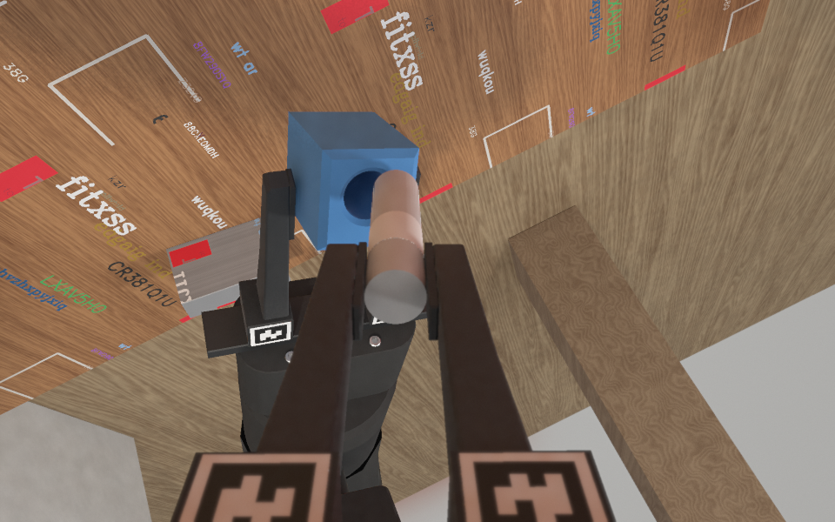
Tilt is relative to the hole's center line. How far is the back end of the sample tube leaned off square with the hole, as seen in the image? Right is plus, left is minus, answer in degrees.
-21°
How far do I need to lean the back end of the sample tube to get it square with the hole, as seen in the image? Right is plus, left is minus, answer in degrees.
21°
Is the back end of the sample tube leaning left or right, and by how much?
Left, 21°
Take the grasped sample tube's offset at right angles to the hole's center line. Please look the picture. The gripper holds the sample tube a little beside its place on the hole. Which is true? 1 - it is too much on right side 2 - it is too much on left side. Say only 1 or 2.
1
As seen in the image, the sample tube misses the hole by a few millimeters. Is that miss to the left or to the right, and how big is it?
To the right, 6.7 mm
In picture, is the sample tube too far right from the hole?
Yes
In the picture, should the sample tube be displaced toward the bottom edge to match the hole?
Yes
